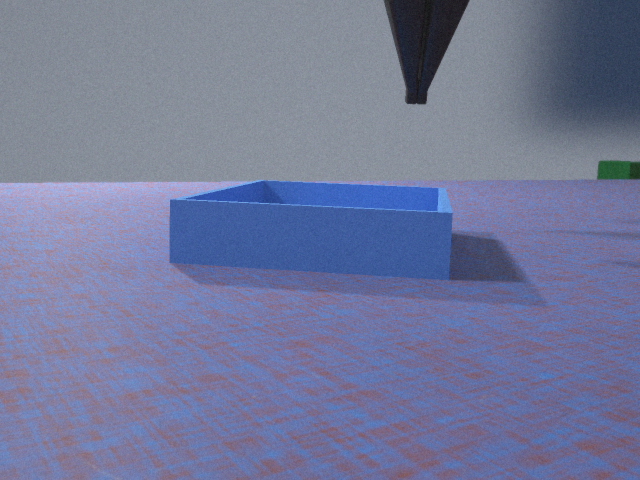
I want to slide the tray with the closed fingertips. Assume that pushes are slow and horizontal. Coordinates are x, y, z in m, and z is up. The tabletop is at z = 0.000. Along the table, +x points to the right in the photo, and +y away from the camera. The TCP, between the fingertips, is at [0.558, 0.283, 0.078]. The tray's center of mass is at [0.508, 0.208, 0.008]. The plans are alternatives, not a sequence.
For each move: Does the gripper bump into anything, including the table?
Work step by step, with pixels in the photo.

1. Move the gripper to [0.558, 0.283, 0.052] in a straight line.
Path of the gripper's tip: [415, 103] to [413, 145]
Height above the table: 0.078 m to 0.052 m
Nothing is in the way.
Answer: No

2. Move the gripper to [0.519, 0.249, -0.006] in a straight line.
Path of the gripper's tip: [415, 103] to [348, 245]
Height above the table: 0.078 m to -0.006 m
After 0.088 m, a finger hits the tray at [365, 230].
Answer: Yes
